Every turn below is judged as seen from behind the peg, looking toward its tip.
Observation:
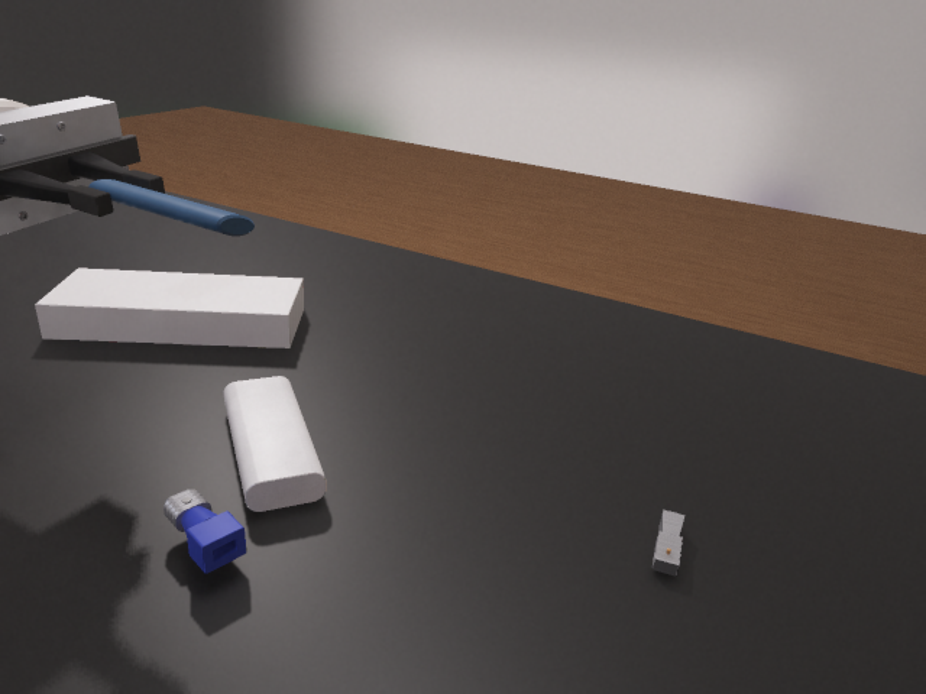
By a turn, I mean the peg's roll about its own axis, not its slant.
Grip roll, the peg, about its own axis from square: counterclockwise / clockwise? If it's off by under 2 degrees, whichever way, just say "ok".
Counterclockwise
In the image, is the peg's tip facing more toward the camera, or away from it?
Toward
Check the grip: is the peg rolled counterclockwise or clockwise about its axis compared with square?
Counterclockwise
